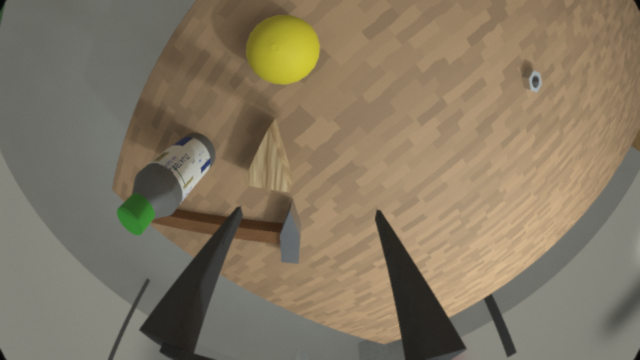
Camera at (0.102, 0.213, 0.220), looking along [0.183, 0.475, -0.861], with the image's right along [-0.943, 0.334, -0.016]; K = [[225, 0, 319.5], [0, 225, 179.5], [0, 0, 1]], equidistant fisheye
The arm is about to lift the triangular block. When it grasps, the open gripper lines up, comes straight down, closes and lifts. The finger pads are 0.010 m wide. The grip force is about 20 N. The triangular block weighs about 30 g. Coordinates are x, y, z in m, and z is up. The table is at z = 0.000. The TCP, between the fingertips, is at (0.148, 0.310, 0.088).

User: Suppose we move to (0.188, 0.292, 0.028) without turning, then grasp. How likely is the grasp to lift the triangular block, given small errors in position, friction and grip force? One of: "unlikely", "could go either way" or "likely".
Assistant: could go either way

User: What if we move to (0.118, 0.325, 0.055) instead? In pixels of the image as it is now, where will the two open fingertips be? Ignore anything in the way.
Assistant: (289, 192) and (403, 194)

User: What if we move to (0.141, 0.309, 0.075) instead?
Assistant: (253, 197) and (380, 200)

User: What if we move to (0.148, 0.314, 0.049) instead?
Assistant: (256, 187) and (368, 190)

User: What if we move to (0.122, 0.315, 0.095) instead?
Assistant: (271, 213) and (410, 215)

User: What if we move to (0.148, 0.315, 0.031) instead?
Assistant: (261, 179) and (365, 181)

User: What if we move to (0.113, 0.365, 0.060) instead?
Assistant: (310, 226) and (413, 226)

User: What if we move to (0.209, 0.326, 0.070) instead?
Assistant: (207, 225) and (310, 232)

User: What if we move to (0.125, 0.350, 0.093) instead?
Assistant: (288, 244) and (410, 243)
